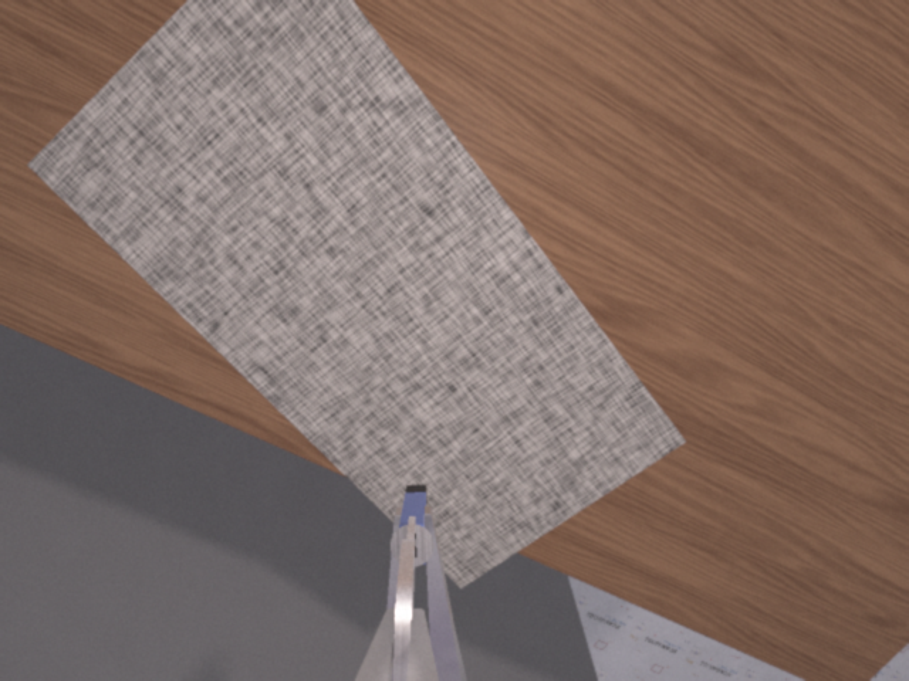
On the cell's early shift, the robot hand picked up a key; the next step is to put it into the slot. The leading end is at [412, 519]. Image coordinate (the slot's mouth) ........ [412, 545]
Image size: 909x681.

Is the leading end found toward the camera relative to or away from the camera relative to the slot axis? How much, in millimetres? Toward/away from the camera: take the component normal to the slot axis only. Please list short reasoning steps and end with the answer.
Leading end at [412, 519], slot at [412, 545]
Gap along the axis ≈ 2.8 mm
Pushed straight in, it lands at [412, 516]
Its miss has a component of 29.4 px toward the camera
Scale that way ≈ 3.33 px/mm
Offset = 29.4 / 3.33 = 8.8 mm
Answer: toward, 8.8 mm
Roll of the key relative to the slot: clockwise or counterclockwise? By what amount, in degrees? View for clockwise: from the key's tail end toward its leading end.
clockwise, 4°
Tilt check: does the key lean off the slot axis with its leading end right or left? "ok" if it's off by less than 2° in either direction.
ok
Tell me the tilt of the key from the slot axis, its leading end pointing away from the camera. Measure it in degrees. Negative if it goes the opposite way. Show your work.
If it were straight, the key would be seen about 20° from end-on
It's seen about 28° from end-on
Its tail end leans 28 - 20 = 8° away from the camera, so its leading end points toward the camera
Answer: -8
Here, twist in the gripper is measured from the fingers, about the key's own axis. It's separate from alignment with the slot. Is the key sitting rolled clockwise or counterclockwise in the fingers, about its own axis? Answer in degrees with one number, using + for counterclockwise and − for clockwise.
0
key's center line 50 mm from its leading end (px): [403, 642]
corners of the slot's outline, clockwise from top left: [407, 533], [415, 532], [416, 557], [408, 558]
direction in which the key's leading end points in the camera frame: [-0.04, -0.15, 0.99]
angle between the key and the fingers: 8°
